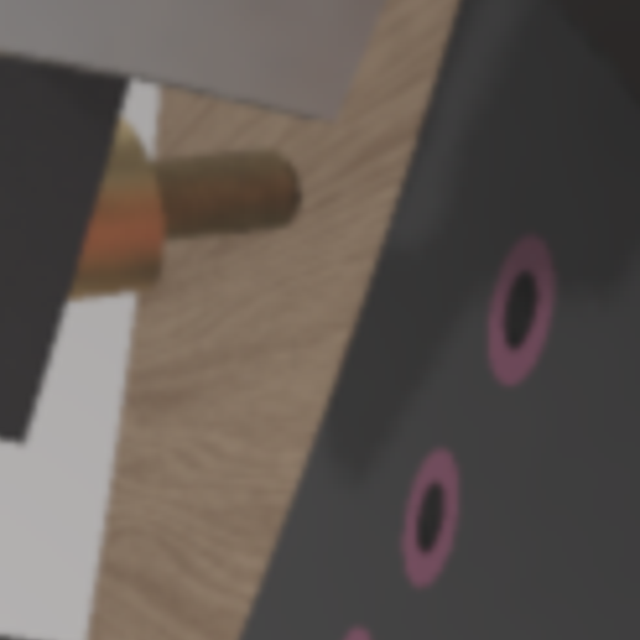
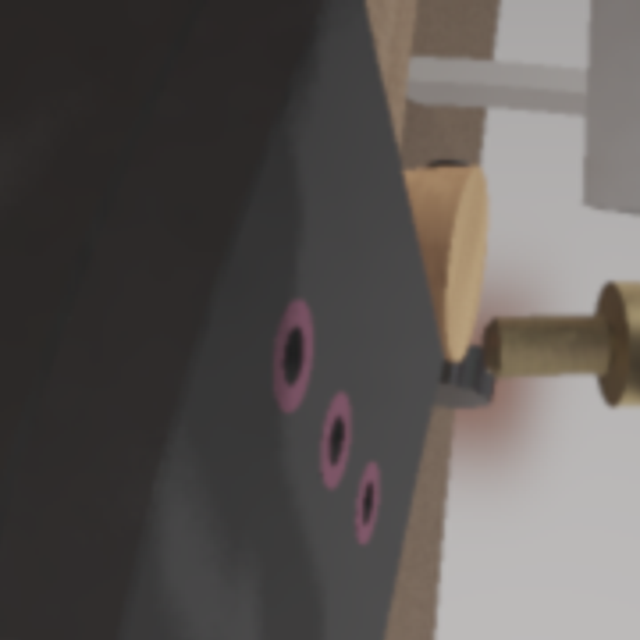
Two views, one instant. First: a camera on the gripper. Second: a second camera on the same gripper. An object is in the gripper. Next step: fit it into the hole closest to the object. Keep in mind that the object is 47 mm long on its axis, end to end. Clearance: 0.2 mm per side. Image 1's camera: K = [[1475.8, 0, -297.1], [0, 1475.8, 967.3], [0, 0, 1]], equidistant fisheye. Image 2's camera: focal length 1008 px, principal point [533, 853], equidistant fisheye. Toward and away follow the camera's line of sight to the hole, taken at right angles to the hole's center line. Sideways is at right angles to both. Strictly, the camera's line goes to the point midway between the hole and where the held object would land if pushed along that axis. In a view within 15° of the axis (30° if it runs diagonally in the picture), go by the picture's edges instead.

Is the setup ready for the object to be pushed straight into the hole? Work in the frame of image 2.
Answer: Not yet. Tilt the object's tail end 9 deg down in the image and 18 deg towards the camera, pivoting on its tip. Shift the object 2.2 mm down in the image and 4.1 mm away from the camera. Then slide it straight in.

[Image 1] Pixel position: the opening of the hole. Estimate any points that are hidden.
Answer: [520, 310]

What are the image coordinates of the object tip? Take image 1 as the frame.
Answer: [288, 187]

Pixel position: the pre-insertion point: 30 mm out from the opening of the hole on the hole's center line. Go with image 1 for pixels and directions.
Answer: [103, 213]

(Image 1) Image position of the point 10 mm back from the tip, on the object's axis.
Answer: [146, 202]

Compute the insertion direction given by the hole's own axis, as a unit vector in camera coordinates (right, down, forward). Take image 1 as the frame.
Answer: [0.99, 0.15, -0.07]

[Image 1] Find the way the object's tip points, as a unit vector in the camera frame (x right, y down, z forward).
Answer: [0.98, -0.20, -0.07]

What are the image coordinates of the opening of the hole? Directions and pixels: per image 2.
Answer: [293, 356]

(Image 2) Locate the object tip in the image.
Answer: [485, 347]

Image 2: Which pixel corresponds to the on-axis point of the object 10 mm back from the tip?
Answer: [599, 344]

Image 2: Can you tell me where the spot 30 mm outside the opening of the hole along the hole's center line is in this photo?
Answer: [617, 389]

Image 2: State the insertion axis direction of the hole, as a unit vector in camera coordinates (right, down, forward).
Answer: [-0.99, -0.16, 0.03]

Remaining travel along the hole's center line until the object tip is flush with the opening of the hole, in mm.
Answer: 18.5 mm

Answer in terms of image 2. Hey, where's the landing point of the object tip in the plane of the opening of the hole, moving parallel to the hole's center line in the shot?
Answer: [281, 332]

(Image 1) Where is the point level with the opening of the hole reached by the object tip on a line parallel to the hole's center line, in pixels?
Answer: [542, 254]
